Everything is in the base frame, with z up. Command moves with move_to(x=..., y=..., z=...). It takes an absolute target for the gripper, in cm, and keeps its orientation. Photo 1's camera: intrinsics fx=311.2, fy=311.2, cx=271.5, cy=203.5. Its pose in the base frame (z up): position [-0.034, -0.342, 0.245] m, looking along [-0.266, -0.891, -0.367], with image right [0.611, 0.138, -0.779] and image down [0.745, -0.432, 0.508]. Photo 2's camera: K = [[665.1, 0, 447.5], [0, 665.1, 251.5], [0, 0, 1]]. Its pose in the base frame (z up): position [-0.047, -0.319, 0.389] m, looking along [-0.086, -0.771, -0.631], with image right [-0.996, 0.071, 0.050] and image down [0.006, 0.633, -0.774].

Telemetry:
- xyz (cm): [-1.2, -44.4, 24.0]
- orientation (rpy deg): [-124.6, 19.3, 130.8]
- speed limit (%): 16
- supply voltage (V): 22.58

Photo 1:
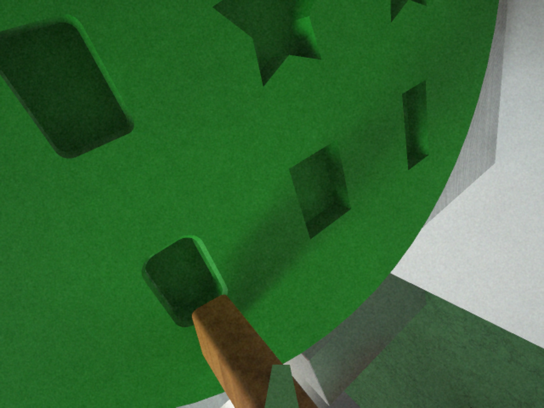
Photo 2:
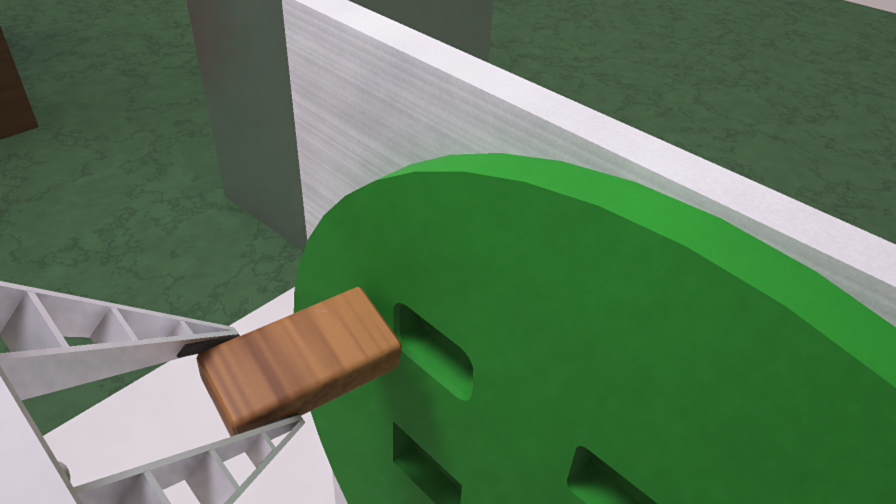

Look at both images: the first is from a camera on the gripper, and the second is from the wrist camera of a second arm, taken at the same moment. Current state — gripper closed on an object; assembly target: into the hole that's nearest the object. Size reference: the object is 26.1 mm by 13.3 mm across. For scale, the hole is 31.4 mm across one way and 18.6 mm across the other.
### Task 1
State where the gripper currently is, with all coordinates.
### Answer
[-1.2, -44.4, 24.0]
